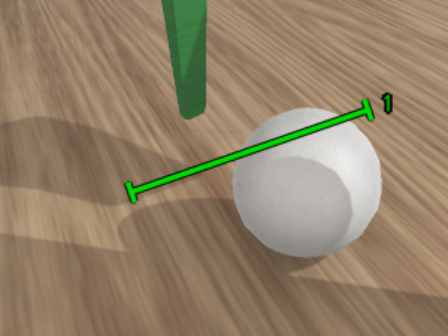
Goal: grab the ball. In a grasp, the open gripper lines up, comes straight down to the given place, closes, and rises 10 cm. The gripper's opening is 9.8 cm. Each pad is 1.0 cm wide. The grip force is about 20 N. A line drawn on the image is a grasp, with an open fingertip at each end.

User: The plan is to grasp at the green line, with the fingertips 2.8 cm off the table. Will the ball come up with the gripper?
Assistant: No.
